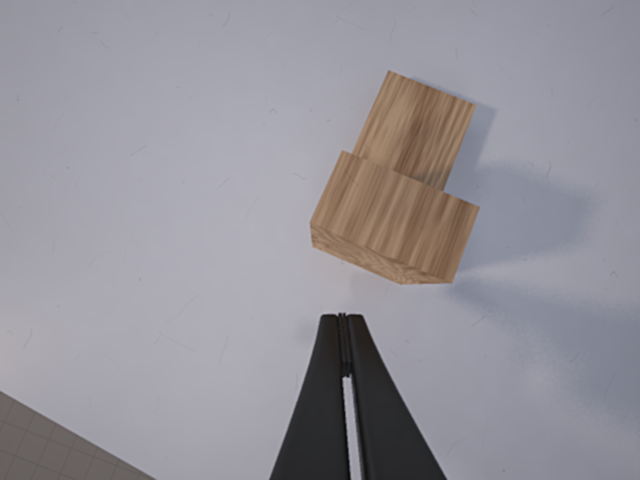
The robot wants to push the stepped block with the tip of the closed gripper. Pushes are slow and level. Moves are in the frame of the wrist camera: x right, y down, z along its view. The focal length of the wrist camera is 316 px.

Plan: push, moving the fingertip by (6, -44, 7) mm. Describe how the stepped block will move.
It slides, and turns clockwise by about 10° (seen from above).
